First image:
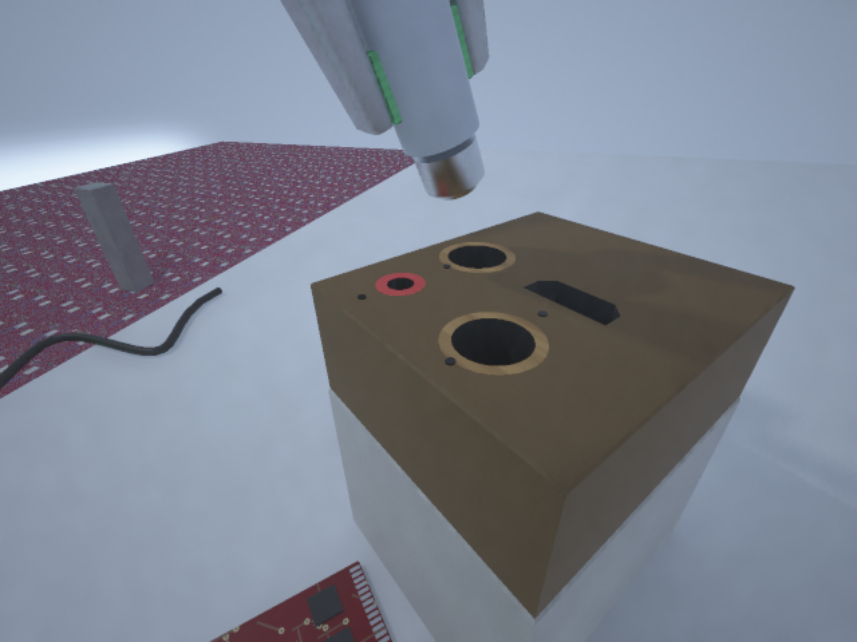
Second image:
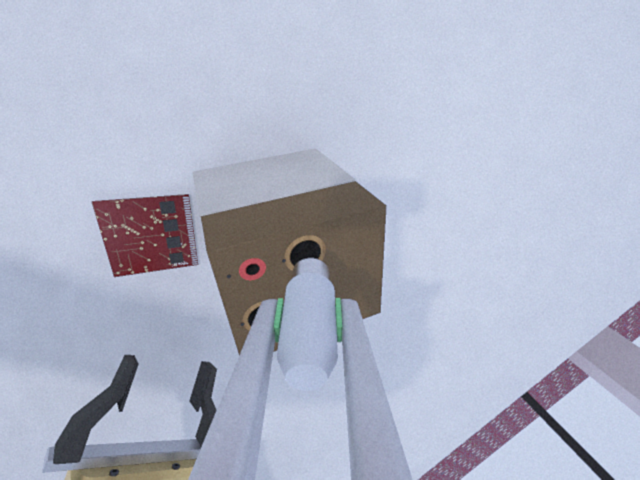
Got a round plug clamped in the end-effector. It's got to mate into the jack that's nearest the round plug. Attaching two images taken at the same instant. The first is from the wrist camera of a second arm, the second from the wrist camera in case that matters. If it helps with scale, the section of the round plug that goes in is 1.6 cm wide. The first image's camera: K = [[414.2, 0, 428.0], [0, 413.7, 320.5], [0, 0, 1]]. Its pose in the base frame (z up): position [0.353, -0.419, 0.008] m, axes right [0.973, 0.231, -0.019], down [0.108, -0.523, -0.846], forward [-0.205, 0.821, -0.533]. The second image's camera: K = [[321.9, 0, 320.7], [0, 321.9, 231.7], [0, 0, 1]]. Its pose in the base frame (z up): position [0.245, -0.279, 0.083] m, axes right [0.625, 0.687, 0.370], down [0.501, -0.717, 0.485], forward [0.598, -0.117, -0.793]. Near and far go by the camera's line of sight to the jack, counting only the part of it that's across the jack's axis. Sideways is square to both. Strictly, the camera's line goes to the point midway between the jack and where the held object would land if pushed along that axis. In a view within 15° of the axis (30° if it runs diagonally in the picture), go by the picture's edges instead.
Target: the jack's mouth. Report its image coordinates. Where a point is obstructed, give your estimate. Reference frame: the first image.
(477,256)
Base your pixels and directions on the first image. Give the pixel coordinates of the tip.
(457,188)
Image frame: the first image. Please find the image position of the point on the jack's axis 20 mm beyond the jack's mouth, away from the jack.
(480,183)
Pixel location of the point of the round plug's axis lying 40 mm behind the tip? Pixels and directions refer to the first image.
(399,8)
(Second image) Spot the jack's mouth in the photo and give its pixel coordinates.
(305,254)
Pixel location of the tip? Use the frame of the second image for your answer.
(311,270)
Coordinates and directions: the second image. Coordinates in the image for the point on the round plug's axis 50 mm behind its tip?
(306,373)
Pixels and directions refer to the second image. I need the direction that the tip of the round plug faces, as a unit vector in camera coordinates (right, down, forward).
[0.00, -0.51, 0.86]
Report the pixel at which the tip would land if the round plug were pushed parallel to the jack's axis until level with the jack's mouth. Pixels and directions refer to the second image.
(297,247)
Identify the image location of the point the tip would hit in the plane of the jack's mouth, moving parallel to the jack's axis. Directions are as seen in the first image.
(456,254)
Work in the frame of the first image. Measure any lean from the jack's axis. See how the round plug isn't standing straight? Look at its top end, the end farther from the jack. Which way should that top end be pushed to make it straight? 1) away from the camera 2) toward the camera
1
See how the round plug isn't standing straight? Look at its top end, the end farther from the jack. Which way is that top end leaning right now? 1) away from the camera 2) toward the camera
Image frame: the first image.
2
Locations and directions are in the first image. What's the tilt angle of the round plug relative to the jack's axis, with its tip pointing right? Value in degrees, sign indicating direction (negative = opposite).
+17
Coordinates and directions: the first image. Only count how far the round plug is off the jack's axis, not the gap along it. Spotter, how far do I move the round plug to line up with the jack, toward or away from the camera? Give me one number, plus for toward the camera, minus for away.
+1.3 mm
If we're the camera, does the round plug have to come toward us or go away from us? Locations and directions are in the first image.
toward us
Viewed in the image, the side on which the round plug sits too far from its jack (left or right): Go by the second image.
Left
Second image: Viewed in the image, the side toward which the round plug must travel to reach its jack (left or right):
Right
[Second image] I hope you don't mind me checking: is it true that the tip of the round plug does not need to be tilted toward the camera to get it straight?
No
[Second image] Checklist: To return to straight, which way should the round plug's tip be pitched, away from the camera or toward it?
The tip should be pitched 10° toward the camera.
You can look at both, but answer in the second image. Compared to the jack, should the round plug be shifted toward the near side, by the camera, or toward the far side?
Toward the far side, 5.9 mm.
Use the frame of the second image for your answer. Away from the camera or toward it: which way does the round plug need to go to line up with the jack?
away
